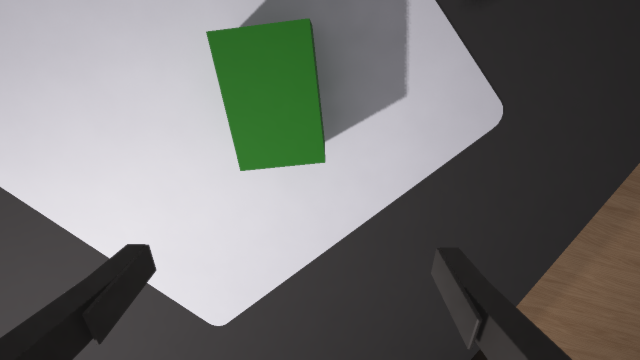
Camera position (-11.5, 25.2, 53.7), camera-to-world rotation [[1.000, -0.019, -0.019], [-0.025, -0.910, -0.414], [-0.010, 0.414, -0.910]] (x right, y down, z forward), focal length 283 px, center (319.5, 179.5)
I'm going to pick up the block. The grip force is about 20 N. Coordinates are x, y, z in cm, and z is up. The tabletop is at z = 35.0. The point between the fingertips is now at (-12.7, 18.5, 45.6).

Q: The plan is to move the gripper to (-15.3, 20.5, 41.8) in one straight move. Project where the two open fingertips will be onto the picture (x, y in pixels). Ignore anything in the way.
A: (130, 166) and (352, 168)

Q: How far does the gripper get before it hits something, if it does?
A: All the way
